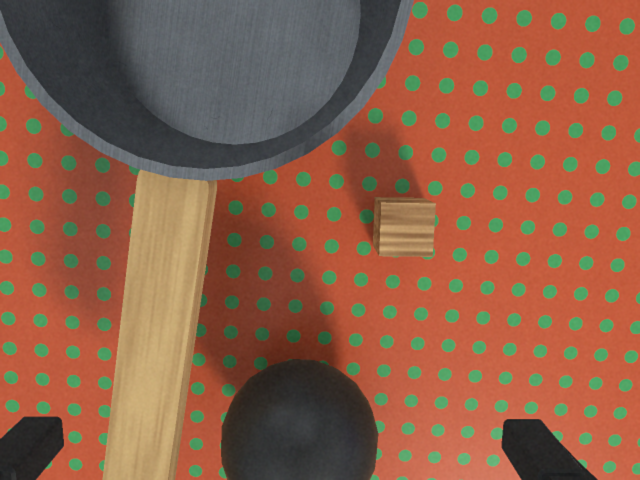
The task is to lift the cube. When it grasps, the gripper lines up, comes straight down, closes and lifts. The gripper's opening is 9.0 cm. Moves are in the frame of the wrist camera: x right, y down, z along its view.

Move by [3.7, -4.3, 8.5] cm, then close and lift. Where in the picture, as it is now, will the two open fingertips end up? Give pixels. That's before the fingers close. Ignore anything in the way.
[278, 229] and [516, 232]

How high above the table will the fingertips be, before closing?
2.5 cm

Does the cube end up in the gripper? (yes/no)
no
